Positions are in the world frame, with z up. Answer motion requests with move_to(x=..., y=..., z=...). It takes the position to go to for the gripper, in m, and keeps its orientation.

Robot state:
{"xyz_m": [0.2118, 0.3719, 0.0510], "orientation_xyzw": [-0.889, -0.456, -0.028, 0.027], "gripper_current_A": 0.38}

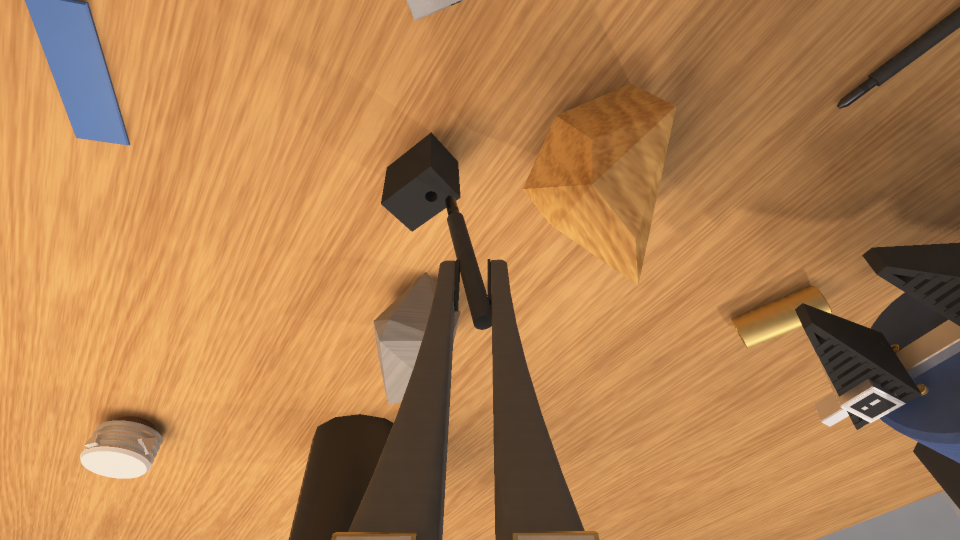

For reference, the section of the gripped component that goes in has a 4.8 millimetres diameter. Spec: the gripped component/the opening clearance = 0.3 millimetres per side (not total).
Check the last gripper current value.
0.38 A
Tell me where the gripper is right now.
[0.2118, 0.3719, 0.0510]
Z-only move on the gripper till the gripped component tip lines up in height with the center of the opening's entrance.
move_to(x=0.2118, y=0.3719, z=0.0482)
